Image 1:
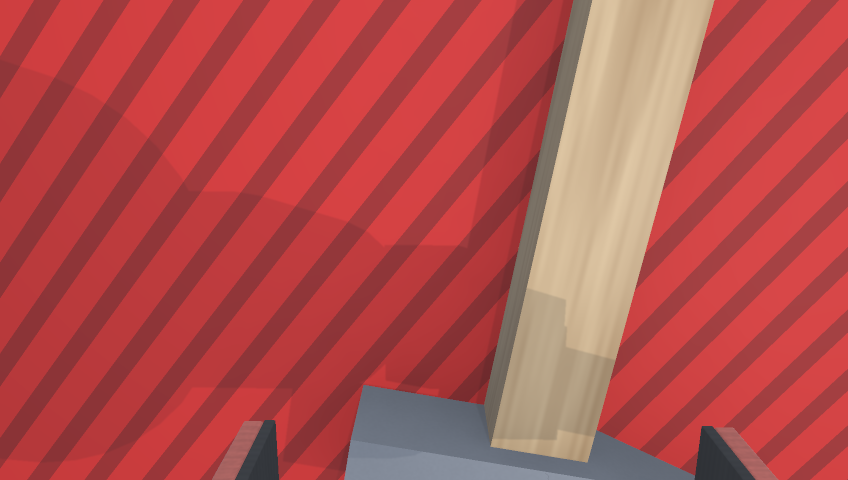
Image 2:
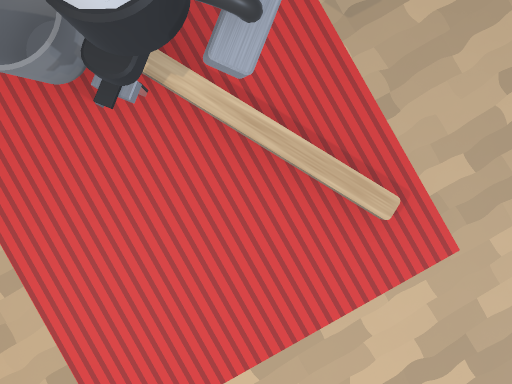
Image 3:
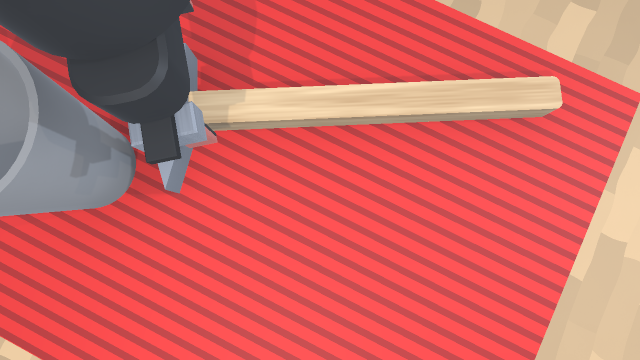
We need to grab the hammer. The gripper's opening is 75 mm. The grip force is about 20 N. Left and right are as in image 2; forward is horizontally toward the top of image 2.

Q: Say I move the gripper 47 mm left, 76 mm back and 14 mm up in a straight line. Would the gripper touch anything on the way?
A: No
